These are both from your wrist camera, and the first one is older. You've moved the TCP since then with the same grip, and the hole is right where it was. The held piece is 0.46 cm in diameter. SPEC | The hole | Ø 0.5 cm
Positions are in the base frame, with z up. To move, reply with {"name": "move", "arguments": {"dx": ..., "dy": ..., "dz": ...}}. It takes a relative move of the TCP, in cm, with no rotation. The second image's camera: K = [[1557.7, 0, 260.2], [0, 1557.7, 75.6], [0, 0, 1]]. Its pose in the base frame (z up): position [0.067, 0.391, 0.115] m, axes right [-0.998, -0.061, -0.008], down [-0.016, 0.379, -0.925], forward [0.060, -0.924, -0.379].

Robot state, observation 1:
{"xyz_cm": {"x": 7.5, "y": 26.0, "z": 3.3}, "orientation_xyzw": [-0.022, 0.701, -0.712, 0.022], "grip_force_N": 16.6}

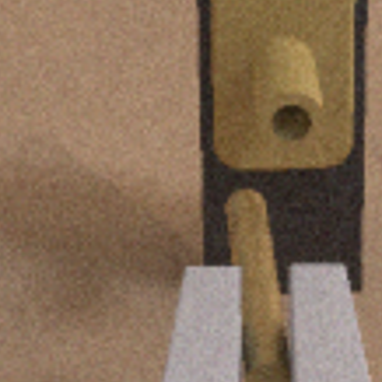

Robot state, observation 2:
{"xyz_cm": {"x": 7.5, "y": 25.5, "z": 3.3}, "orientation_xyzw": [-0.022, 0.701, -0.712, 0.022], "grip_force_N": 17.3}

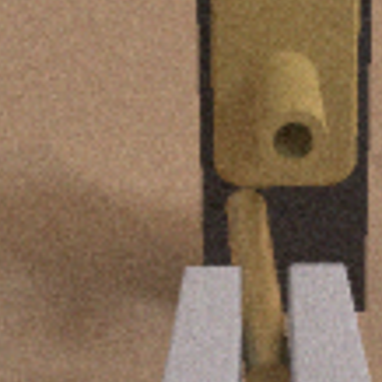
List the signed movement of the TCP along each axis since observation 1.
{"x": 0.0, "y": -0.5, "z": 0.0}
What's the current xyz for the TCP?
{"x": 7.5, "y": 25.5, "z": 3.3}
